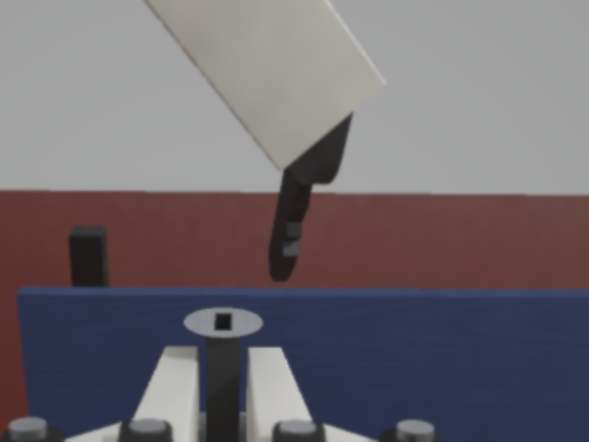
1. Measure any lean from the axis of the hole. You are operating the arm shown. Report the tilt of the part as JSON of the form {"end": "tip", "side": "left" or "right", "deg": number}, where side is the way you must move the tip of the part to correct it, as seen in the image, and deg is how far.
{"end": "tip", "side": "right", "deg": 7}

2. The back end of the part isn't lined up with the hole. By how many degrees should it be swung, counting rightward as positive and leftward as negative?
-7°

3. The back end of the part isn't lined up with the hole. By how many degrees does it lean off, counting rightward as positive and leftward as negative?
+7°

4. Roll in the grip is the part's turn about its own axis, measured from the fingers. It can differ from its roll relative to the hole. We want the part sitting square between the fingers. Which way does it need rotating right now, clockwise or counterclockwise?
It needs rotating clockwise, by 16°.

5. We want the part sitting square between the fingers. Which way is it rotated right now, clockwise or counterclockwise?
Right now it's rotated counterclockwise, by 16°.

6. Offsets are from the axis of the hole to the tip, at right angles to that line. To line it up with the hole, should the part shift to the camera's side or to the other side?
the camera's side

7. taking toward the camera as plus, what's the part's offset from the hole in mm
-4.9 mm

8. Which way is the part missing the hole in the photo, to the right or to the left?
It's missing it to the right.

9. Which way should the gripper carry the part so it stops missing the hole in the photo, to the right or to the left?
It should carry it to the left.

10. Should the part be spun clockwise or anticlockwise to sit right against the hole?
clockwise

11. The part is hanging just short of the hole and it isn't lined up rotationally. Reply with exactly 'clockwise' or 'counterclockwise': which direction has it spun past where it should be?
counterclockwise

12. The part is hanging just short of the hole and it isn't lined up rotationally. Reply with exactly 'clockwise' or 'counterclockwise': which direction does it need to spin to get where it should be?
clockwise

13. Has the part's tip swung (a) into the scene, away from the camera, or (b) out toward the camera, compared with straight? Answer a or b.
a
